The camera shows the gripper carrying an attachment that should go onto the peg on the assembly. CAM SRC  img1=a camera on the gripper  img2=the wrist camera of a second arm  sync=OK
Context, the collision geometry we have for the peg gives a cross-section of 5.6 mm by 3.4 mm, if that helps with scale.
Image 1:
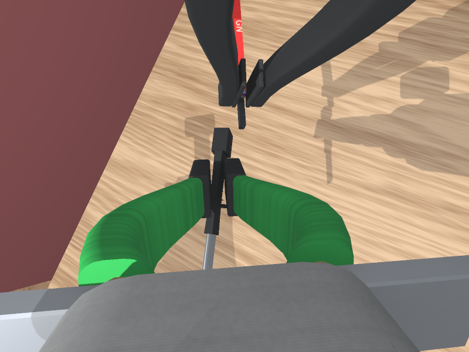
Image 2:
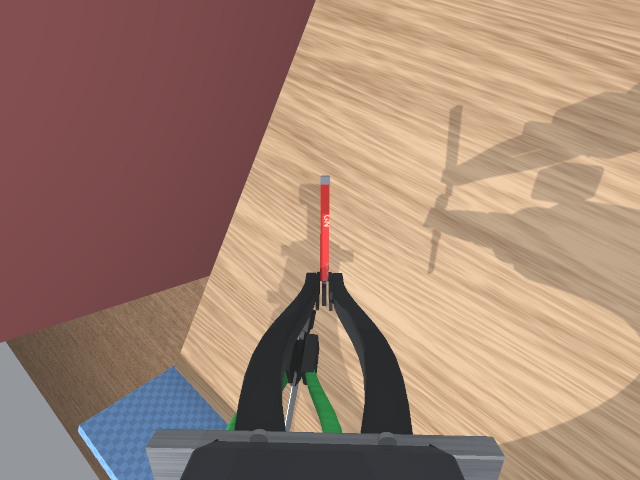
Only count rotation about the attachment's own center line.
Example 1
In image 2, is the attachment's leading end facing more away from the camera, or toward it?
Toward
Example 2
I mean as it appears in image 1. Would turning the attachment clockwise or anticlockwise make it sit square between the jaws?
Clockwise
